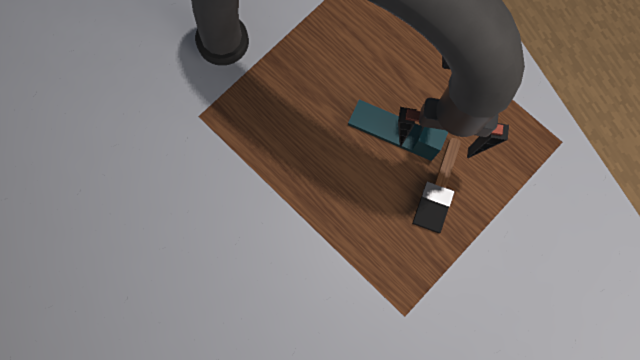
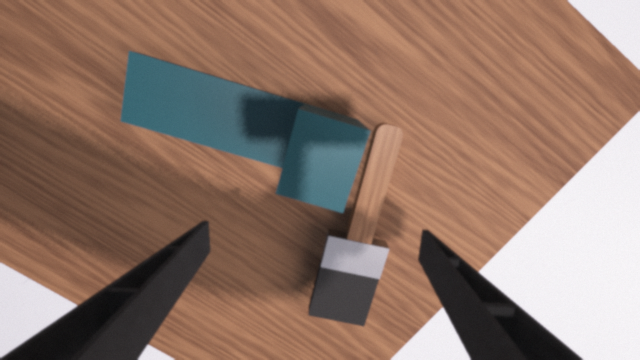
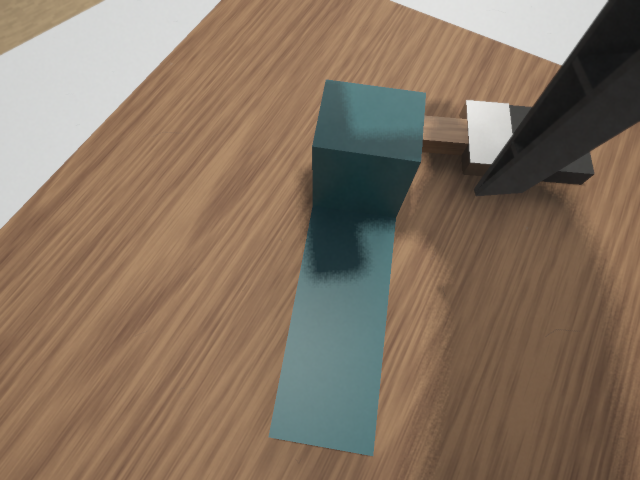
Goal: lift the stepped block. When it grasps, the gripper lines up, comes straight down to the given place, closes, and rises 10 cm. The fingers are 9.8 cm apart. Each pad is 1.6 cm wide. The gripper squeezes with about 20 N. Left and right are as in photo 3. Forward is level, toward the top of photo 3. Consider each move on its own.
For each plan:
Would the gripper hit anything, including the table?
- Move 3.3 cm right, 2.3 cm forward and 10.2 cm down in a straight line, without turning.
Yes.
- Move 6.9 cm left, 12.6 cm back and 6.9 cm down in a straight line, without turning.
Yes.
